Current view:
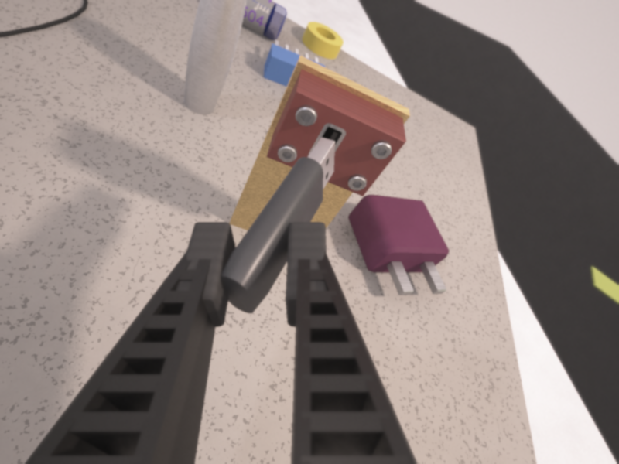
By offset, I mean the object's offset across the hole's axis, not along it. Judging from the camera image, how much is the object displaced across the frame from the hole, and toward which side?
1 mm toward the right
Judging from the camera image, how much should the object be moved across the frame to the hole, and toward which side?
1 mm toward the left
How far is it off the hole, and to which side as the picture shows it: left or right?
1 mm to the right
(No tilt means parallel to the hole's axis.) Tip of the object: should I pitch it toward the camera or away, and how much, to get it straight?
Away, 5°
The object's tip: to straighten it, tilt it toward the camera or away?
Away, by 5°.
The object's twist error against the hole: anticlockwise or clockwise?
The twist error is anticlockwise.
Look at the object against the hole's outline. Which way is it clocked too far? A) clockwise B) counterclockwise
B
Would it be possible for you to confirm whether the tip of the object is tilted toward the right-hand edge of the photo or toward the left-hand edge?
It is tilted toward the right-hand edge.
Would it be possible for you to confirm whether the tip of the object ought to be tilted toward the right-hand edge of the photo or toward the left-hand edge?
It ought to be tilted toward the left-hand edge.
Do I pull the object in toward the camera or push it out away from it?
Push it out away from the camera, 2 mm.
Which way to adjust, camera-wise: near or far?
Far.
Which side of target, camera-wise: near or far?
Near.
